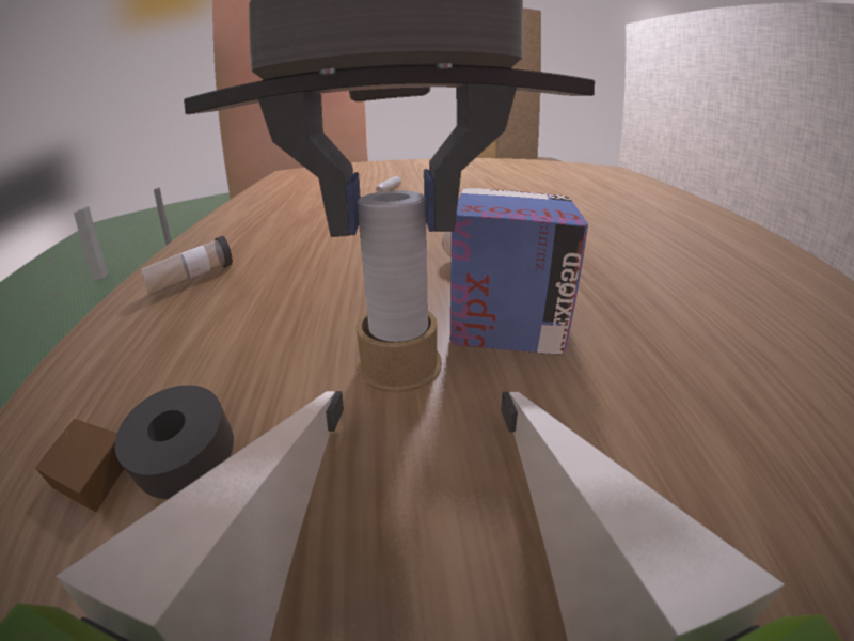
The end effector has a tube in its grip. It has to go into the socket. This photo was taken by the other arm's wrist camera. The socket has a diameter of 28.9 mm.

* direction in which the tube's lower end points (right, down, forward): [0.02, 0.86, 0.52]
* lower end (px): (398, 324)
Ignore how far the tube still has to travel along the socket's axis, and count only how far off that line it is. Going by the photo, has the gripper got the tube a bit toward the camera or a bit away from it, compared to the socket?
A bit toward the camera, 2.0 mm.
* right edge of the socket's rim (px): (431, 320)
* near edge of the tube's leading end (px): (399, 341)
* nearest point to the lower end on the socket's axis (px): (396, 322)
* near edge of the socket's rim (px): (397, 342)
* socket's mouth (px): (396, 322)
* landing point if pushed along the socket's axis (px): (398, 325)
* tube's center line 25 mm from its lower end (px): (395, 268)
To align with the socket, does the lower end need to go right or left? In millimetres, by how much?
0.8 mm left
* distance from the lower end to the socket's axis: 2.1 mm
